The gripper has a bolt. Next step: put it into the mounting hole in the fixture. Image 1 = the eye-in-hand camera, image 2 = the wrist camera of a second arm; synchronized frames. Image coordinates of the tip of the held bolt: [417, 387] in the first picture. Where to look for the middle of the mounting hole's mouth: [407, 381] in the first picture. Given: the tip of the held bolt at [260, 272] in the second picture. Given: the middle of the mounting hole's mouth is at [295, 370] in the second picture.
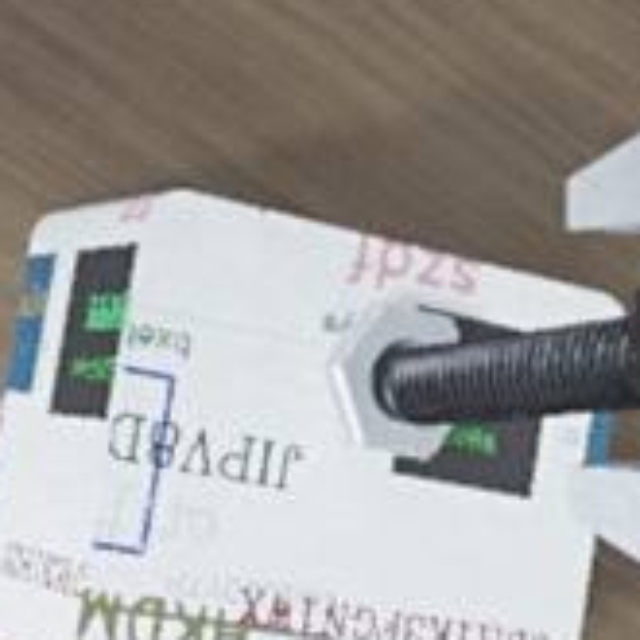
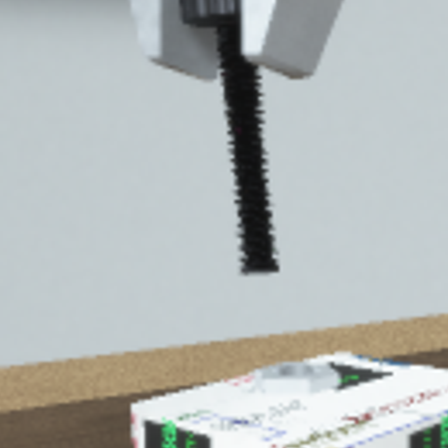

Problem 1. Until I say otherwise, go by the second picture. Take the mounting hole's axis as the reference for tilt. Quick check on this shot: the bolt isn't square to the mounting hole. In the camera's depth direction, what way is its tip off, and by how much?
Toward the camera, 3°
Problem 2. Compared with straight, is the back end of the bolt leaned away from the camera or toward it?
Away from the camera
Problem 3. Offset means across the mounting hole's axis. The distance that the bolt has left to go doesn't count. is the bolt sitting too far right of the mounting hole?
no
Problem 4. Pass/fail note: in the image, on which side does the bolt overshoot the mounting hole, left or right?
Left
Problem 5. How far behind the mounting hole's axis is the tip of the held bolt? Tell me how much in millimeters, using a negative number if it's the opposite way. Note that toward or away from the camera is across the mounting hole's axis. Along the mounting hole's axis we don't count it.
-9.6
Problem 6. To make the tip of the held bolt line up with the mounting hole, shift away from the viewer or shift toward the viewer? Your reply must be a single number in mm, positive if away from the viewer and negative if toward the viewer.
9.6
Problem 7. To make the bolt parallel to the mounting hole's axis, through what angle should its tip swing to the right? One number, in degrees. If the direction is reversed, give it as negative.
-3
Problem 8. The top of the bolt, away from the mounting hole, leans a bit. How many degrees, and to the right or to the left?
3° to the left
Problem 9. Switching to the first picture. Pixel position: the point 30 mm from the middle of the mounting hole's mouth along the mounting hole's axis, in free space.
[562, 386]
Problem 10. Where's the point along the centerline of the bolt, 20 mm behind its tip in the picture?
[532, 374]
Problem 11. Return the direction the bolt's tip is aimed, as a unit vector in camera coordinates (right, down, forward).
[-0.44, 0.08, 0.90]
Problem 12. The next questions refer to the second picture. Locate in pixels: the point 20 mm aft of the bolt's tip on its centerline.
[249, 167]
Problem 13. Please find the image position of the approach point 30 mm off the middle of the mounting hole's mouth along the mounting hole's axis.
[291, 226]
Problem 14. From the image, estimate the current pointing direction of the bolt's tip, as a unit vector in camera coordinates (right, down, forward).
[0.06, 0.98, 0.20]
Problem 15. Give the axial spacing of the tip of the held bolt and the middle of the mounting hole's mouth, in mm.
21.9 mm
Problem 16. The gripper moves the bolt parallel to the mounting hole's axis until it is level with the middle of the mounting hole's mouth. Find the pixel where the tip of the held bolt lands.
[264, 382]
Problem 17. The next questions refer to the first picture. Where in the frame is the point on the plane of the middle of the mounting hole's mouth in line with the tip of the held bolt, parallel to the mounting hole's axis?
[314, 383]
